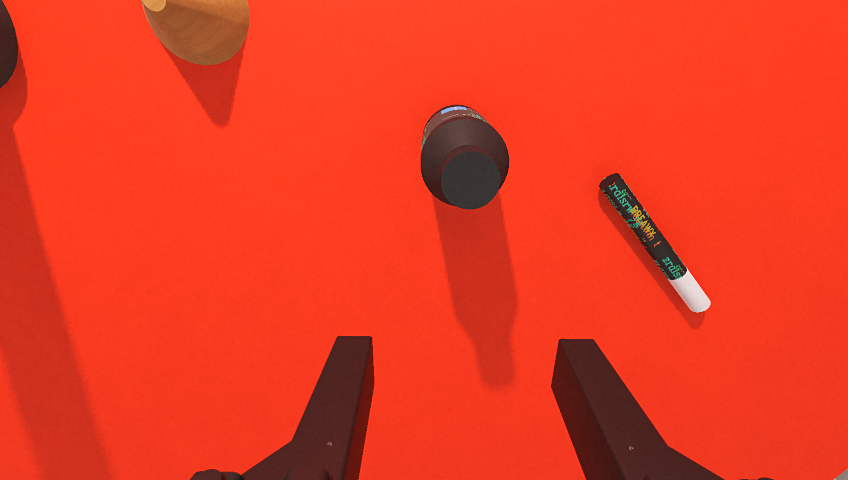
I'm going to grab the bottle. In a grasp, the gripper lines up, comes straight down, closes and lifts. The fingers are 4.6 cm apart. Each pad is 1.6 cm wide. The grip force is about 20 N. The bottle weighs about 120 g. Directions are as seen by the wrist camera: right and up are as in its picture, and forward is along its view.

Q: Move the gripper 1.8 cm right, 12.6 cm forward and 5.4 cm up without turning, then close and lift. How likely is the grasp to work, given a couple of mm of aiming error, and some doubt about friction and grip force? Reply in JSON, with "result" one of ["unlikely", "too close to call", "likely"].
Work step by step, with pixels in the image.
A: Open fingertips: (433, 198) and (516, 199)
Their height above the table: 8.2 cm
Way in: a finger hits the bottle at (433, 186).
Answer: {"result": "unlikely"}

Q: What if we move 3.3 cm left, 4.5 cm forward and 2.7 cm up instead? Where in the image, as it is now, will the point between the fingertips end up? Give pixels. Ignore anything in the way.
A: (359, 250)

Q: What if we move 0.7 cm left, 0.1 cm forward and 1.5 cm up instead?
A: (436, 301)

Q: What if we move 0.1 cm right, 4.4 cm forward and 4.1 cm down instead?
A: (453, 439)

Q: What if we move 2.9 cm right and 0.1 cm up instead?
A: (576, 361)
